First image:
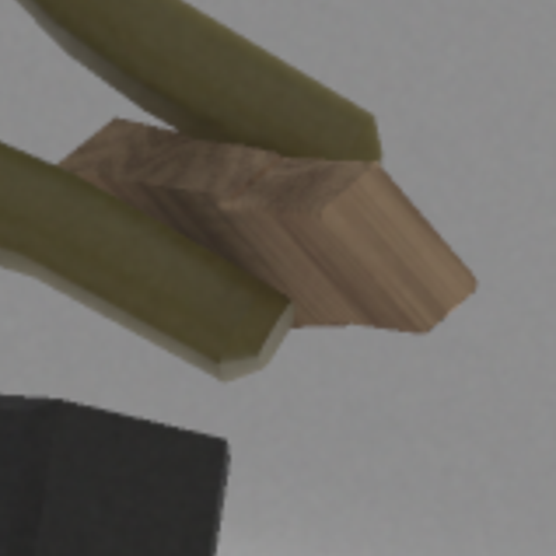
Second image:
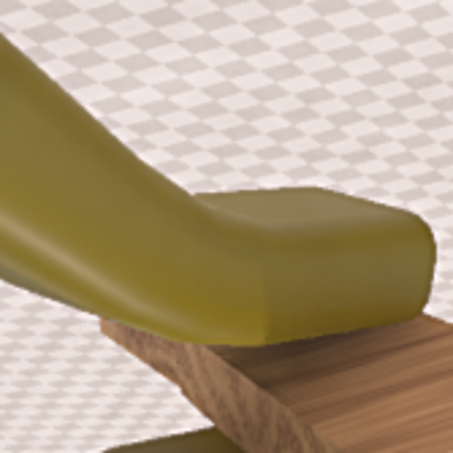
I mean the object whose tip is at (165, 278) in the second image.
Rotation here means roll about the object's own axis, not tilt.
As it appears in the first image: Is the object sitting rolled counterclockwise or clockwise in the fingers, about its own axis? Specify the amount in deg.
Clockwise, 15.9 degrees
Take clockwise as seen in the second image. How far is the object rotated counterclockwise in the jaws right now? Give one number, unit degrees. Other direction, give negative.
+15.9
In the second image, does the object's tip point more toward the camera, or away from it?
Away
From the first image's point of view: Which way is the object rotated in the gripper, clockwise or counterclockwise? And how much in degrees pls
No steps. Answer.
Clockwise, 15.9 degrees
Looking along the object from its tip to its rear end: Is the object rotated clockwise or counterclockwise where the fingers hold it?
Clockwise
